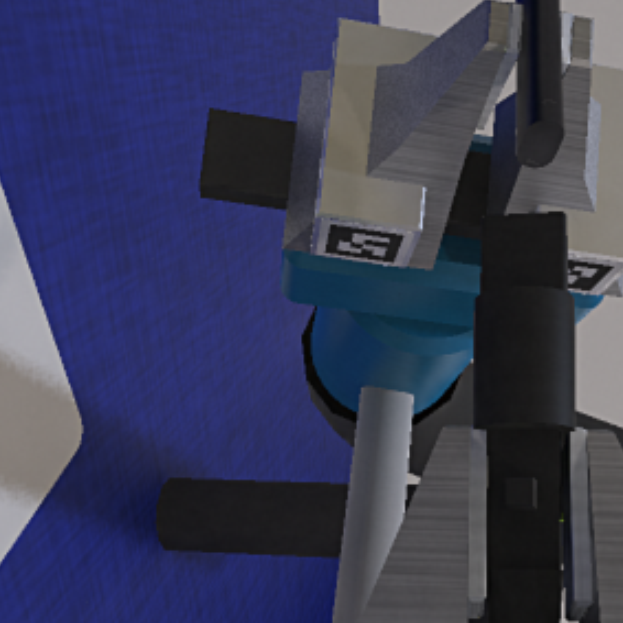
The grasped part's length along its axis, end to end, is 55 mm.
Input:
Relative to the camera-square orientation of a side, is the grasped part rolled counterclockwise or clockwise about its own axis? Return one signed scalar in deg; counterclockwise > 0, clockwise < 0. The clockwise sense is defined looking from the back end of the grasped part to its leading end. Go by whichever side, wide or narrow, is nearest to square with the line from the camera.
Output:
3
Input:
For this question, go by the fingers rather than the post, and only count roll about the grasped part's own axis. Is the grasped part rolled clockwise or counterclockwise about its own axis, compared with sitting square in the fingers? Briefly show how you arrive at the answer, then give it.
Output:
Across its leading end, its midline runs from [486, 235] to [567, 231]
Square in the fingers, that would run from [485, 233] to [566, 233]
So it's rolled about 9° counterclockwise
Answer: Counterclockwise
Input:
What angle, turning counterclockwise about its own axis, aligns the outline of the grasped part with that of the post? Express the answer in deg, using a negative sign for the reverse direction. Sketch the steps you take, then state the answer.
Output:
Across its leading end, its midline runs from [486, 235] to [567, 231]
Matched to the post, that would run from [487, 230] to [565, 236]
So it's rolled about 20° counterclockwise
Answer: -20
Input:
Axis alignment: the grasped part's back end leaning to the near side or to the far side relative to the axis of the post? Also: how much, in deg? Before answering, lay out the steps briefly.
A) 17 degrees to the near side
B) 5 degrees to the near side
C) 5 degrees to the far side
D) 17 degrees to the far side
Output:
If it were straight, the grasped part would be seen about 52° from end-on
It's seen about 69° from end-on
Its back end leans 69 - 52 = 17° to the far side, so its leading end points to the near side
Answer: D
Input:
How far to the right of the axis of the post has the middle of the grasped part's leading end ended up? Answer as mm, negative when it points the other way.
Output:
-1.9
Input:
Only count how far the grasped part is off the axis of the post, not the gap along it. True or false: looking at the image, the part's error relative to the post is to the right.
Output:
False
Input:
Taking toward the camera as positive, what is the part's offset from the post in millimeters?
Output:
-1.5 mm
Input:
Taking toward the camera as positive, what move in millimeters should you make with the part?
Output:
1.5 mm
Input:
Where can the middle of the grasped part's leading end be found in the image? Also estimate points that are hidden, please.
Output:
[526, 233]
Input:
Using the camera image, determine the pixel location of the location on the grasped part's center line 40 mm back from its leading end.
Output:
[526, 563]
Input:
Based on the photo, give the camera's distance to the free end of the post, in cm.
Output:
12.5 cm
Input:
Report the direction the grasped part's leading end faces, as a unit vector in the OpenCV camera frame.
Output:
[0.02, -0.99, 0.13]
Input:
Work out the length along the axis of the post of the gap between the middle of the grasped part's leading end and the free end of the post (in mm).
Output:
12.5 mm
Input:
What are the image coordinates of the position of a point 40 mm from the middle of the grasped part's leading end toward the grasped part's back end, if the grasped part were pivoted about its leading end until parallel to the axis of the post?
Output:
[529, 543]
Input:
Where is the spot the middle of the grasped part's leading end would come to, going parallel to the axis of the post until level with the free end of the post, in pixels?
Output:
[525, 154]
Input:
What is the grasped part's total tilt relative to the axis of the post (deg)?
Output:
17 degrees
